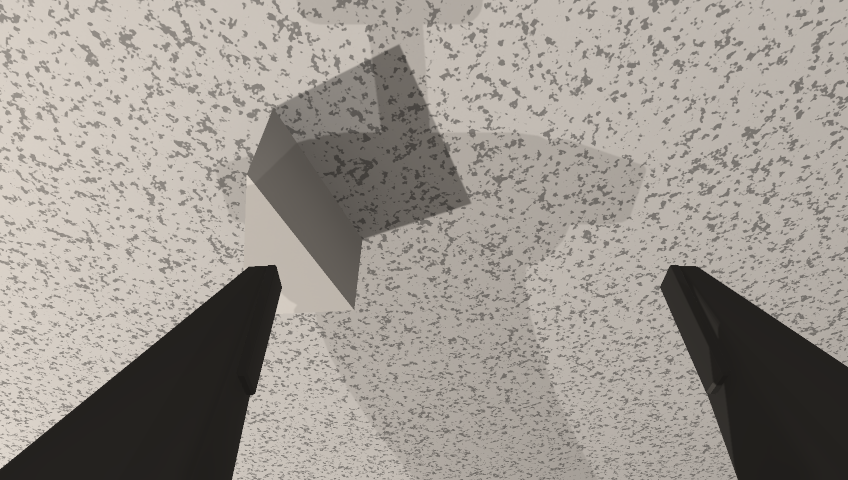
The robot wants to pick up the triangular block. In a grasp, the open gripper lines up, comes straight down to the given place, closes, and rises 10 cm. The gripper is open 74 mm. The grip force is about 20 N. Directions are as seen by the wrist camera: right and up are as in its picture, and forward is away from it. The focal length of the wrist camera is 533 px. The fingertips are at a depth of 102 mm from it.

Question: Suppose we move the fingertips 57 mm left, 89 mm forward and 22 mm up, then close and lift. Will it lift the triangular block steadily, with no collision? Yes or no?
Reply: Yes

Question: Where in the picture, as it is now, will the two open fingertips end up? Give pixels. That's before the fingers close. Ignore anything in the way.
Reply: (187, 198) and (394, 198)

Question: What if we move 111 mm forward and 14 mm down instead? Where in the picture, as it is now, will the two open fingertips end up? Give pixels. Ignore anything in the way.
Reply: (354, 292) and (539, 291)

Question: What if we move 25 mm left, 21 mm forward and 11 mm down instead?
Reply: (194, 316) and (514, 316)
